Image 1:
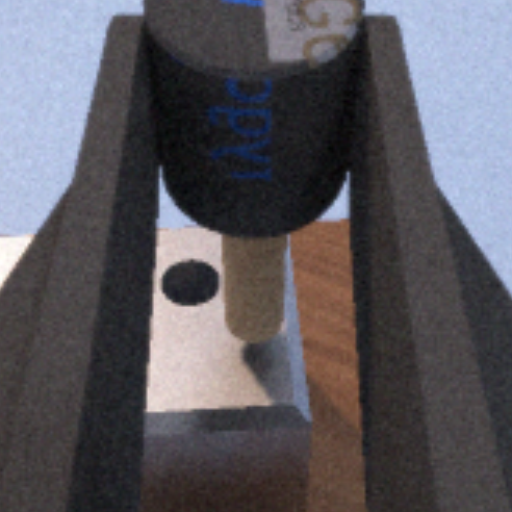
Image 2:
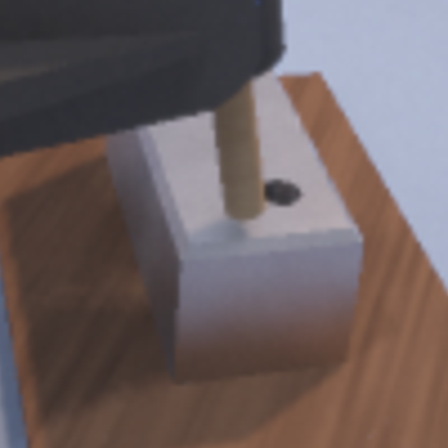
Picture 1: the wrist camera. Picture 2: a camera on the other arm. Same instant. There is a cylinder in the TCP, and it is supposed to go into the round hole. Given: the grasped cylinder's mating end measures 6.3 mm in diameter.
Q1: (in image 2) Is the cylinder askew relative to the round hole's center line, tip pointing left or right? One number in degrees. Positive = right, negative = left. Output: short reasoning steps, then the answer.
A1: Tip at x=245, y=207
10 mm back along its center line: x=238, y=153
If it were straight, that would be at x=249, y=152
The difference has a component of 11.0 px left
At about 6.82 px/mm, that's 11.0 / 6.82 = 1.6 mm
Its top leans asin(1.6 / 10) = 9° that way, so its tip points right
Answer: 9
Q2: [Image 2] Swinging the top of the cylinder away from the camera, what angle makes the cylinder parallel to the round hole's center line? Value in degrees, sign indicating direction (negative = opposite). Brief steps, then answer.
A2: Tip at x=245, y=207
10 mm back along its center line: x=238, y=153
If it were straight, that would be at x=249, y=152
The difference has a component of 1.5 px closer to the camera
At about 3.88 px/mm, that's 1.5 / 3.88 = 0.4 mm
Its top leans asin(0.4 / 10) = 2° that way, so its tip points farther from the camera
Answer: 2
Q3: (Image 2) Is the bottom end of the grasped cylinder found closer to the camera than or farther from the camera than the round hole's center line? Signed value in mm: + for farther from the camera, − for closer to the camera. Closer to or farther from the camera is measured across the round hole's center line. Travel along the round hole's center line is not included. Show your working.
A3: Image 2: tip at x=245, y=207, round hole at x=279, y=192
Image 1: tip at x=254, y=316, round hole at x=190, y=282
Let g be the gap along the axis, d the offset away from image 2's camera, and s the offset to the right in image 2
s ≈ -5.1 mm
In image 2 it looks -2.8 mm out along the axis: 0.81 g + 0.59 d + 0.01 s = -2.8
In image 1 it looks 6.6 mm across the axis (right is positive): -0.94 d + 0.33 s = 6.6
Solving: g = 3.0 mm, d = -8.8 mm
Answer: -8.8
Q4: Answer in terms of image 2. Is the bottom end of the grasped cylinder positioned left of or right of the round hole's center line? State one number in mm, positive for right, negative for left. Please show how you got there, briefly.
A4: Tip at x=245, y=207, round hole at x=279, y=192
Gap along the axis ≈ 3.0 mm
Pushed straight in, it lands at x=243, y=223
Its miss has a component of 33.0 px left
Scale that way ≈ 6.5 px/mm
Offset = 33.0 / 6.5 = 5.1 mm
Answer: -5.1
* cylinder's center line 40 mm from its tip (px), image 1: x=253, y=66
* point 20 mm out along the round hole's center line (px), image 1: x=184, y=153
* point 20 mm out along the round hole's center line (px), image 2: x=290, y=84
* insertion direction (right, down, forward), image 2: [-0.06, 0.88, 0.47]
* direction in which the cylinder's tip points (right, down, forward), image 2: [0.10, 0.86, 0.49]
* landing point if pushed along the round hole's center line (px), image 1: x=254, y=333
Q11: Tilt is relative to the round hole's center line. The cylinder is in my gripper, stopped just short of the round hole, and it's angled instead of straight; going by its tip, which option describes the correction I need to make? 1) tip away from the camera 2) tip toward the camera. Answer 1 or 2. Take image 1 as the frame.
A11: 2
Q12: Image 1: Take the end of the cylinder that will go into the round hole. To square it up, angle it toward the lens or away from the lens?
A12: Toward the lens
